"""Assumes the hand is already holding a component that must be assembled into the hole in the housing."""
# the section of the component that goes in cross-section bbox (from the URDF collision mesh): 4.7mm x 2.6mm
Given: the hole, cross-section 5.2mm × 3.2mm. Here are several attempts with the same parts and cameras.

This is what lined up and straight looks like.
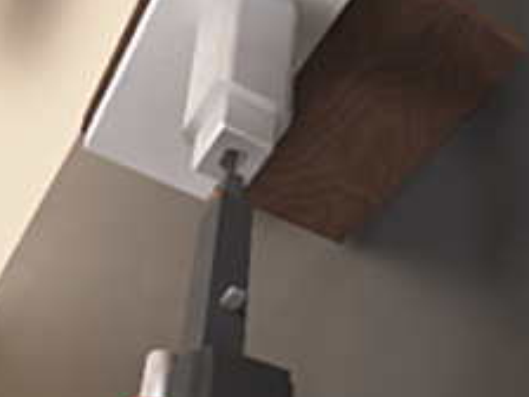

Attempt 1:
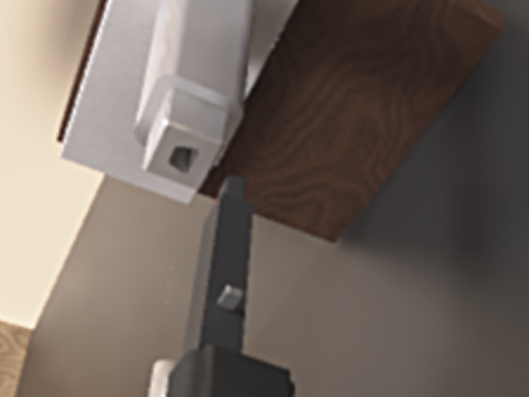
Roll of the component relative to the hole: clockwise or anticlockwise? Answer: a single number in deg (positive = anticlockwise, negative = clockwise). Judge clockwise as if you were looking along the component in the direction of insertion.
1
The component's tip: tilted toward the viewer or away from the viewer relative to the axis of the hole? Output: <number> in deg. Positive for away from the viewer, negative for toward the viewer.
1
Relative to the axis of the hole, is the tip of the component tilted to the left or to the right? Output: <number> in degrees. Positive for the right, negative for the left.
1
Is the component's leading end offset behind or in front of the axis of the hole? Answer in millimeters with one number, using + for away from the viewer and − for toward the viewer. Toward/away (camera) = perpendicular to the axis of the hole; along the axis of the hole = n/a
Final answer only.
3
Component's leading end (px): [232, 183]
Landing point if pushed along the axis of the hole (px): [232, 182]

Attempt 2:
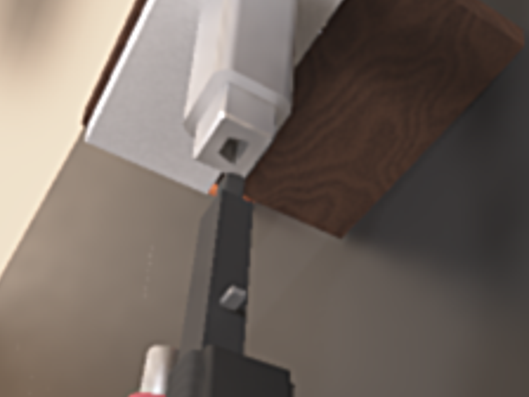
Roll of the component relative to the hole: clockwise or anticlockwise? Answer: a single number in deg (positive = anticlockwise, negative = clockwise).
0
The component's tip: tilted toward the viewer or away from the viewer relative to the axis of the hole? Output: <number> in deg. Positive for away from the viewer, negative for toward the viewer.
0
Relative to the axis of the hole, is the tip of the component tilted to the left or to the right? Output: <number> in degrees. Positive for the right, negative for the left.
0
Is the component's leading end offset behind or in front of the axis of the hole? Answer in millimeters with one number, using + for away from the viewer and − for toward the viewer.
0
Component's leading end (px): [230, 180]
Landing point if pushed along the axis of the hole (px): [233, 151]

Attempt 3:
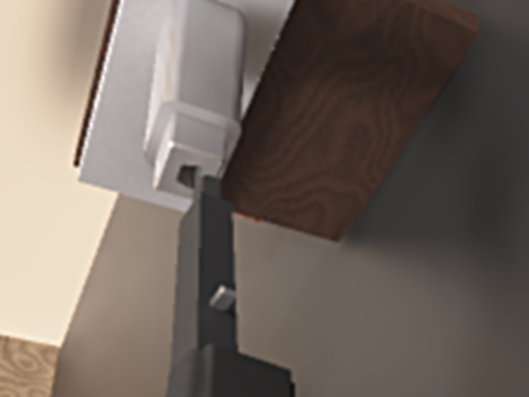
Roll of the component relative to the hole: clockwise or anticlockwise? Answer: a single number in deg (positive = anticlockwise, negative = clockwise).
-9
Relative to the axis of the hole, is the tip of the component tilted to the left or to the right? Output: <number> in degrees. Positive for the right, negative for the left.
-3
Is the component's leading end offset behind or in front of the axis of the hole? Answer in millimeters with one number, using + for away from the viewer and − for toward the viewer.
-6
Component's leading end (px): [205, 182]
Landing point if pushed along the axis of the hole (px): [208, 148]

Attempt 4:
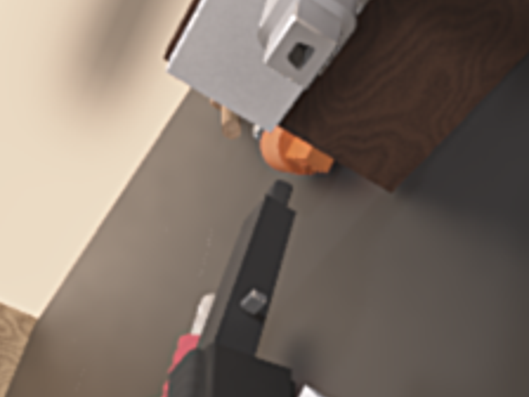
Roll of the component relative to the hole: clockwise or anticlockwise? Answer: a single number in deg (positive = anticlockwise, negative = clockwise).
0
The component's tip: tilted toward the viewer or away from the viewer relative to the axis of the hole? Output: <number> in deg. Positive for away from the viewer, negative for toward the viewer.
-3
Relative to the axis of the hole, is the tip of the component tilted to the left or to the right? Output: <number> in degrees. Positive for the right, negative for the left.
4
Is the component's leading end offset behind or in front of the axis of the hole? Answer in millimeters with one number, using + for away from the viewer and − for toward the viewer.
0
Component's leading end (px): [279, 187]
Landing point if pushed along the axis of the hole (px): [308, 60]

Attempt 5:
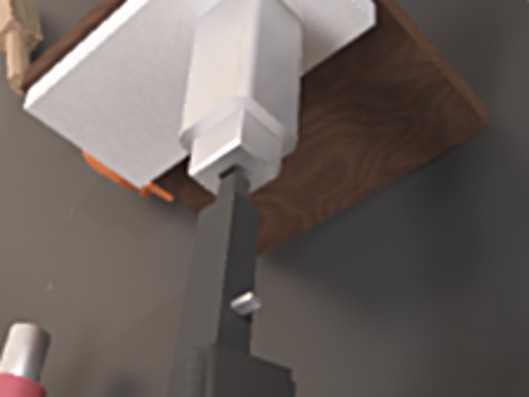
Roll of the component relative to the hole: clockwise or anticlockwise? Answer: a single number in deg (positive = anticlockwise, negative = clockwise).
0
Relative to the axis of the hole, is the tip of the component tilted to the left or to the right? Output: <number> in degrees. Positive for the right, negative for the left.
1
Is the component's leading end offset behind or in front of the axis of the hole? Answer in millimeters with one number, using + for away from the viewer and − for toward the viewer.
0
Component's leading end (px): [233, 180]
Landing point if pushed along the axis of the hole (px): [234, 174]

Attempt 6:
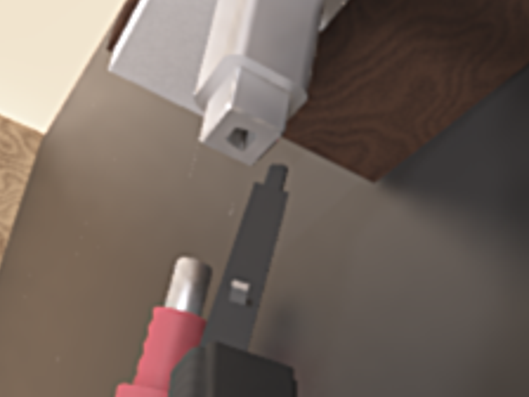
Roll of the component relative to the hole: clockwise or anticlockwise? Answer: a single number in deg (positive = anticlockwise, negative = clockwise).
20
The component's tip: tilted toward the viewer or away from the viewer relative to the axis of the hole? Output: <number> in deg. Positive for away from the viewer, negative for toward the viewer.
7
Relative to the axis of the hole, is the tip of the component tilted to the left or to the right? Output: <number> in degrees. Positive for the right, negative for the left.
4
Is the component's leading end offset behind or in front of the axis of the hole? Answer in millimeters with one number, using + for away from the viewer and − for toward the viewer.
2
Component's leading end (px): [277, 171]
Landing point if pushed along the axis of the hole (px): [280, 156]
